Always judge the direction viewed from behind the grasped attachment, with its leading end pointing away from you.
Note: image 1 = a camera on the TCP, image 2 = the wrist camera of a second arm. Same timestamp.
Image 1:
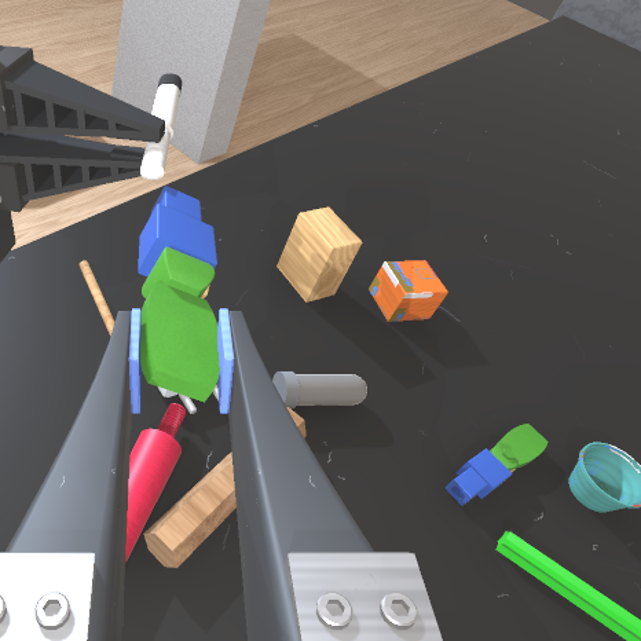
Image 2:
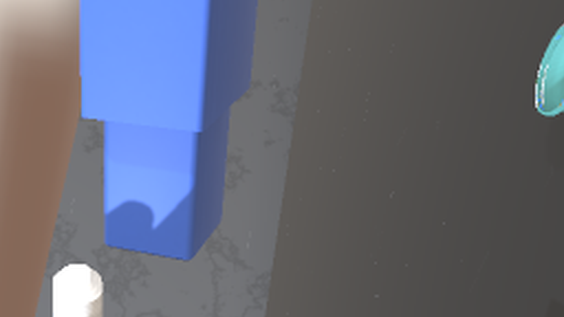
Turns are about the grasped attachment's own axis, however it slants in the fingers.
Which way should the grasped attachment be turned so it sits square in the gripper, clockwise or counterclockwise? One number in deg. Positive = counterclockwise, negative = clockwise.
+25.8
